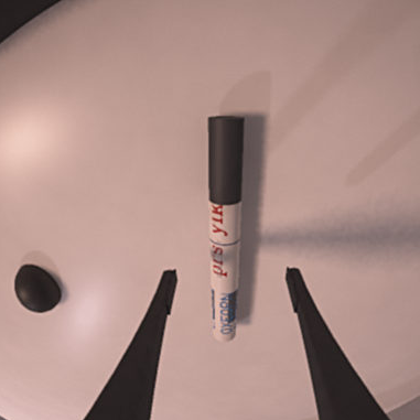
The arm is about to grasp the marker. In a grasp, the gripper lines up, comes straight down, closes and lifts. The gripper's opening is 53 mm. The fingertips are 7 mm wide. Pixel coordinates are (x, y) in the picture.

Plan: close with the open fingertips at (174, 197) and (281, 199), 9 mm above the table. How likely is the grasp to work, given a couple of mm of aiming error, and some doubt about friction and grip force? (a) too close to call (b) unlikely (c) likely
a
